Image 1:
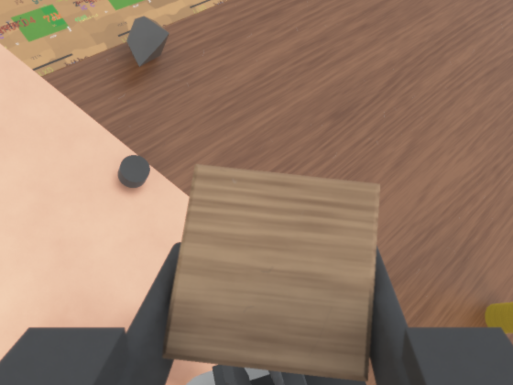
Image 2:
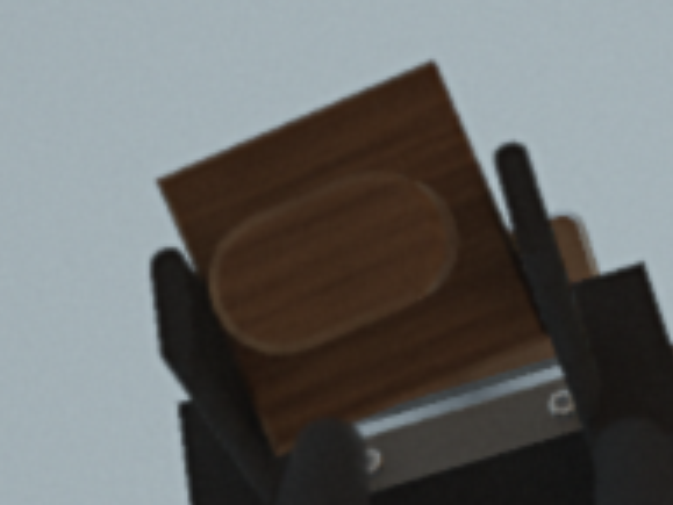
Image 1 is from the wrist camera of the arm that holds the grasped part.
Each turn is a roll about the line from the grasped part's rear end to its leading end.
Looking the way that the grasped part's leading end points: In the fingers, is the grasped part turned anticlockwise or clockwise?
clockwise

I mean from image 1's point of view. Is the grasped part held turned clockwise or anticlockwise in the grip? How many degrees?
6 degrees clockwise

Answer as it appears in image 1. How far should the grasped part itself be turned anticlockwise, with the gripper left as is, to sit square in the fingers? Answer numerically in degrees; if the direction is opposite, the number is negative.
6

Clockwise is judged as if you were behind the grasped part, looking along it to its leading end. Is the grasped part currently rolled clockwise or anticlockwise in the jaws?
clockwise
